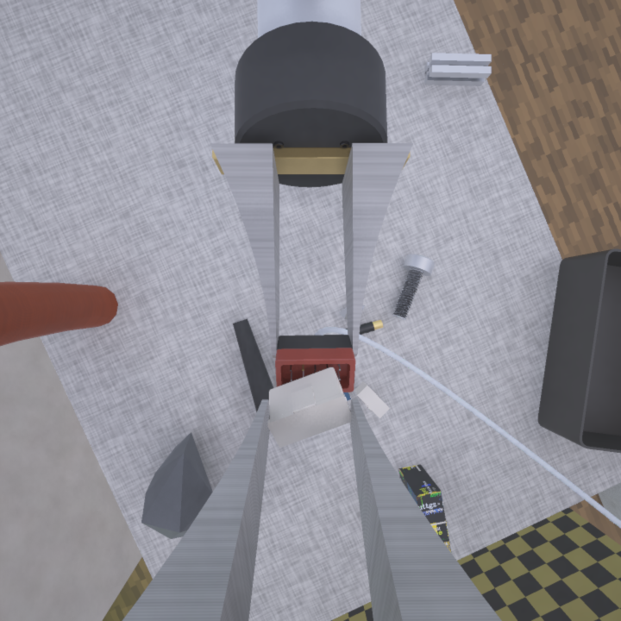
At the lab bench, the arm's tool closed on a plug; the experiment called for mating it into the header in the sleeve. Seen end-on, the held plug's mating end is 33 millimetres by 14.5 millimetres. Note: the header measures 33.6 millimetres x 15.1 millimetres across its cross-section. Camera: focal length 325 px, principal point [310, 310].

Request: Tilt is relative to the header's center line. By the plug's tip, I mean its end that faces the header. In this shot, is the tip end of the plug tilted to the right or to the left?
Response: It's tilted to the left.
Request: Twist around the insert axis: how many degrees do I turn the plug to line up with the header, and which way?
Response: 19.5°, clockwise
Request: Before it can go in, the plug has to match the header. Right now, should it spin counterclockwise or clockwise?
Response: clockwise
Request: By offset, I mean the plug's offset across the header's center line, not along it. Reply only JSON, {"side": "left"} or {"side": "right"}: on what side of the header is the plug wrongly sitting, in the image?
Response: {"side": "left"}
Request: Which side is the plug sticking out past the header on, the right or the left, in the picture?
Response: left
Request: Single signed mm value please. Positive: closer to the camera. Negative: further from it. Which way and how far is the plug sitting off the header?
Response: -4.3
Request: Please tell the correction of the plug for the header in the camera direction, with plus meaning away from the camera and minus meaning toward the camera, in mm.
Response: -4.3 mm
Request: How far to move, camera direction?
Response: 4.3 mm toward the camera.
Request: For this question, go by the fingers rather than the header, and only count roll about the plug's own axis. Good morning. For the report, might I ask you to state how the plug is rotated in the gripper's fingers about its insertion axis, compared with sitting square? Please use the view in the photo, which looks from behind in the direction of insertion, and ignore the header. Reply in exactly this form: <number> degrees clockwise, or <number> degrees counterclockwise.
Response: 19.6 degrees counterclockwise
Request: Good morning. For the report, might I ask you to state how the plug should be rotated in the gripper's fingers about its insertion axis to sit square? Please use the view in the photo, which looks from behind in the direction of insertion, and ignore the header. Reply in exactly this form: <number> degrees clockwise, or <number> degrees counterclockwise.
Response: 19.6 degrees clockwise
